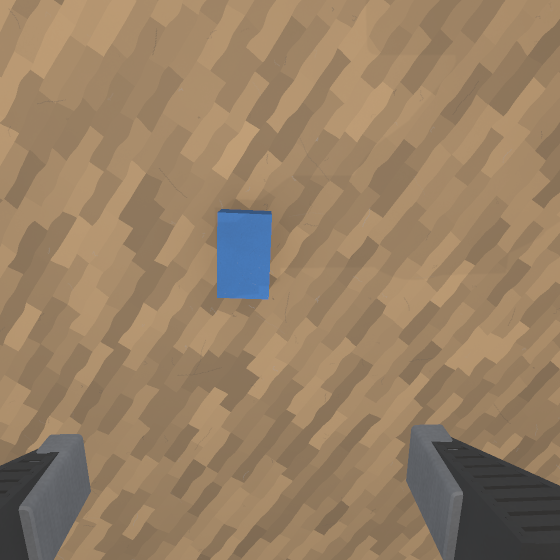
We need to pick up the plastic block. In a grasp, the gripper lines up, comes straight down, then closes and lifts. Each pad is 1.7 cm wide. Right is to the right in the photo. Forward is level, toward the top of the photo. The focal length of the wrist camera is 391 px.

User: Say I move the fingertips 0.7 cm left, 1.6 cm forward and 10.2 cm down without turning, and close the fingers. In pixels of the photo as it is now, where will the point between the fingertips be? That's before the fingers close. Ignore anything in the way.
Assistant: (241, 295)

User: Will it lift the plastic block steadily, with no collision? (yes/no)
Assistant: no
